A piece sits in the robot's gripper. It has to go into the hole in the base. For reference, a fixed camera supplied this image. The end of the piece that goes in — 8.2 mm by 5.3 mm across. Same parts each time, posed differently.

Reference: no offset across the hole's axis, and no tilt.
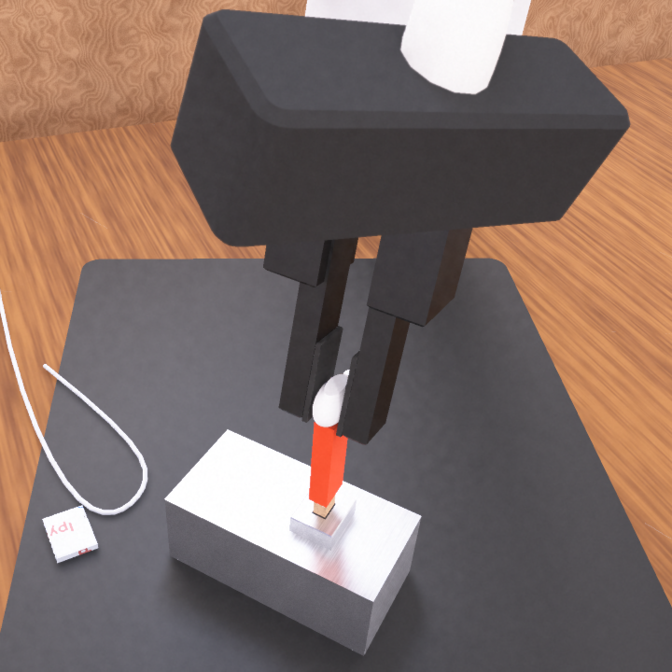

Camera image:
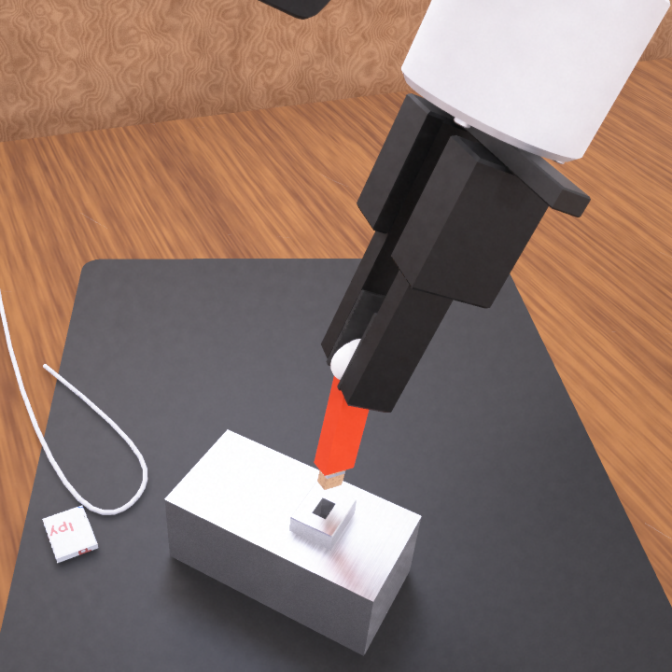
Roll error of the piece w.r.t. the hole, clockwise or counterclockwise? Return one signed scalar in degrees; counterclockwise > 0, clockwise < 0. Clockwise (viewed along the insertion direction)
-31
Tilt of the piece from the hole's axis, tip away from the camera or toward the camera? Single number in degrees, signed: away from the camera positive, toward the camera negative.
-7
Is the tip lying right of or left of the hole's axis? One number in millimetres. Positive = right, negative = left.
1.1
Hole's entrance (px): (323, 508)
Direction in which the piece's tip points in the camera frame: [-0.19, 0.83, 0.52]

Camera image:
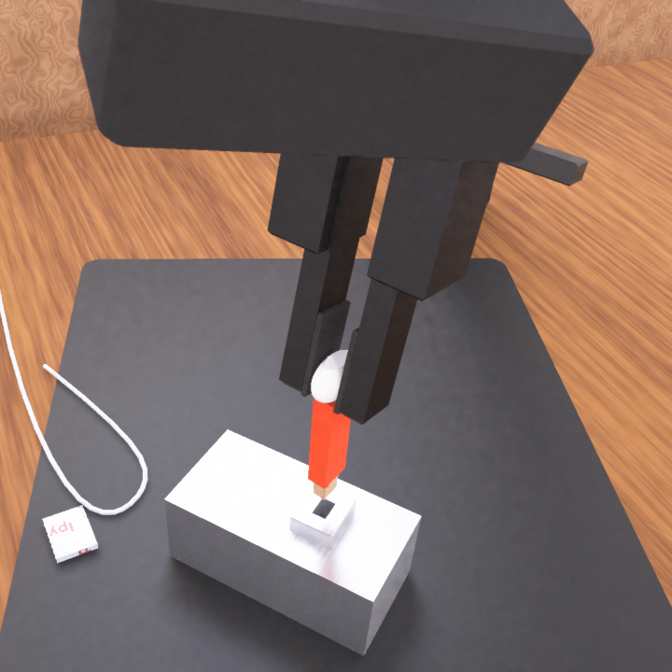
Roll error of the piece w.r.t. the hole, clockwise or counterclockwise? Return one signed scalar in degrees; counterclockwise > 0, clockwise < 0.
-7
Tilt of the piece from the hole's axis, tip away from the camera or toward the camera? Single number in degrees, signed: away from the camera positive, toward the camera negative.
0
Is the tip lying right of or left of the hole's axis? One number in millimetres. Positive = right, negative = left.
-0.3
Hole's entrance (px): (323, 508)
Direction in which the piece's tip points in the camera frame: [-0.07, 0.78, 0.62]

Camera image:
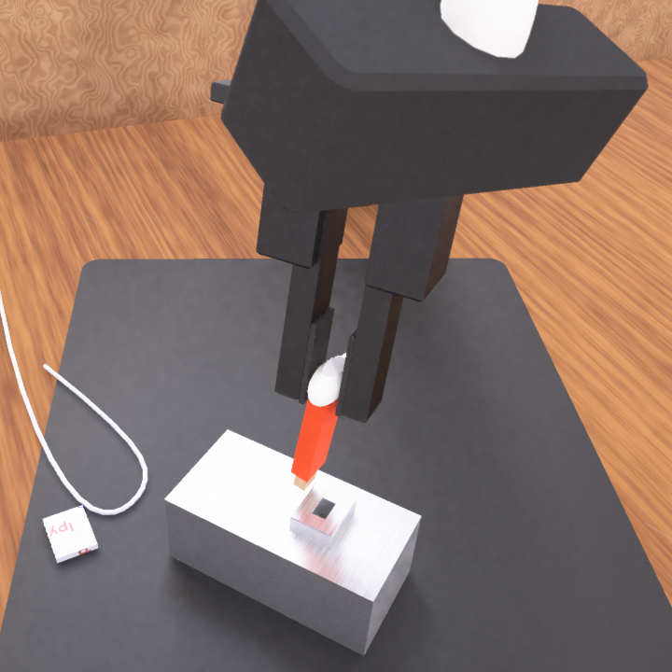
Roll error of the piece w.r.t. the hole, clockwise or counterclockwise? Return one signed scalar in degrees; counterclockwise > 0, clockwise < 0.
-4
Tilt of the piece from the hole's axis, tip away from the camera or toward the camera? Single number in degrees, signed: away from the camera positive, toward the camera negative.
3
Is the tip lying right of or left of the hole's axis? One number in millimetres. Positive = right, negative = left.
-8.6
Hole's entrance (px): (323, 508)
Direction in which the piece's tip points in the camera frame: [-0.19, 0.73, 0.66]
